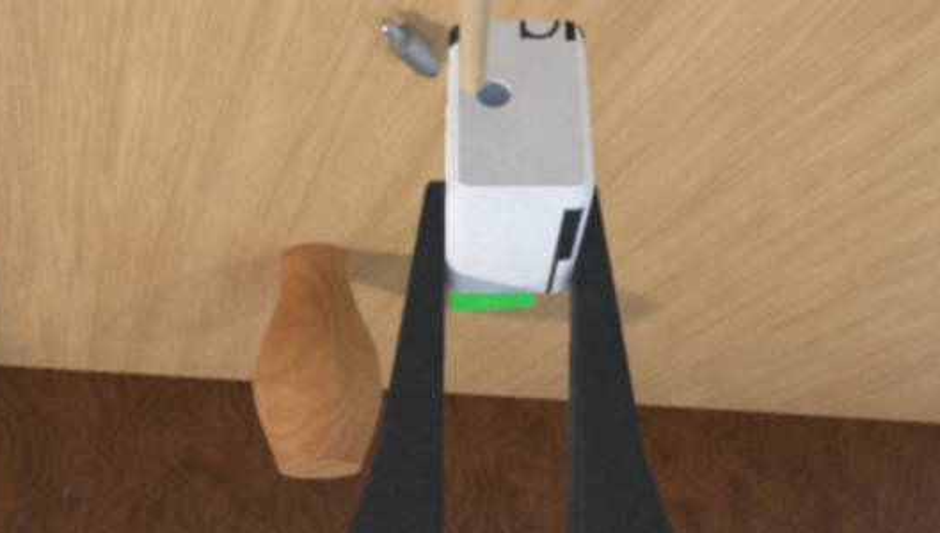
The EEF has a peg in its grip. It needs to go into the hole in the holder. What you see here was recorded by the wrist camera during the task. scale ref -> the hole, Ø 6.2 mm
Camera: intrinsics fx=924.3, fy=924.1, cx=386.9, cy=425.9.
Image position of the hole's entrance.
(493, 93)

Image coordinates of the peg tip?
(471, 81)

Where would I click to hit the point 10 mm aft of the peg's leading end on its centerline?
(473, 40)

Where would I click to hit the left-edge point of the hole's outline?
(475, 92)

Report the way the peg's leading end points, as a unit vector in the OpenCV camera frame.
[0.06, 0.30, 0.95]

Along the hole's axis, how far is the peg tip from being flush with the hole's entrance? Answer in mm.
4 mm

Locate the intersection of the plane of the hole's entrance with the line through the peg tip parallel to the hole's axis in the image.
(470, 98)

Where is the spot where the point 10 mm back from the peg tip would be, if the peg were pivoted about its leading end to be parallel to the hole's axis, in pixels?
(474, 35)

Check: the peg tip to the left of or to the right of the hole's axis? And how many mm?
4 mm left

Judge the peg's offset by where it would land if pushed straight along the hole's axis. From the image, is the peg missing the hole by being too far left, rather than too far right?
Yes

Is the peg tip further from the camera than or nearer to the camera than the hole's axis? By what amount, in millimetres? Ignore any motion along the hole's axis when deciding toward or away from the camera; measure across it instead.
1 mm nearer

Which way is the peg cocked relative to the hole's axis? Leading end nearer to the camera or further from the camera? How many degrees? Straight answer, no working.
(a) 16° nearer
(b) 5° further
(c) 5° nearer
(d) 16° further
b

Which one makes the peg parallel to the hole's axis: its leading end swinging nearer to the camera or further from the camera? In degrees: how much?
5° nearer
